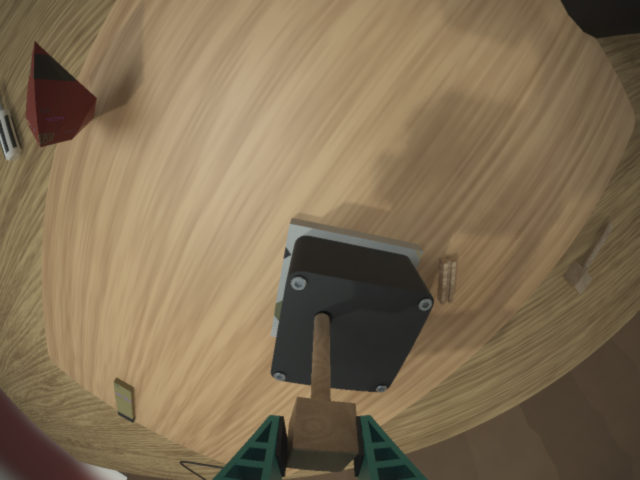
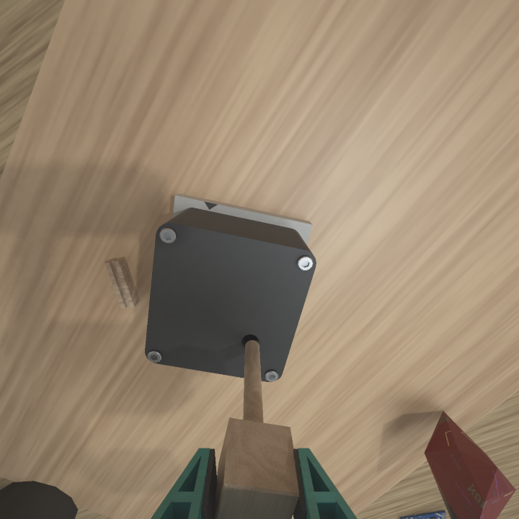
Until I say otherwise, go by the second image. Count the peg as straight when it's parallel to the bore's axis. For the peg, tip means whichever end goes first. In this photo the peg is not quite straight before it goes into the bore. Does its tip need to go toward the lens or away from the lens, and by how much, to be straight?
Toward the lens, 3°

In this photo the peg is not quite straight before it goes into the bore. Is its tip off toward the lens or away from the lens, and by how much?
Away from the lens, 3°

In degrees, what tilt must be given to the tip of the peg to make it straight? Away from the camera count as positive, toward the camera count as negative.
-3°

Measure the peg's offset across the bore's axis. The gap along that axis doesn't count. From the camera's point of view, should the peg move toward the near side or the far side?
Toward the near side.

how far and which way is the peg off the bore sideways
1.0 mm right
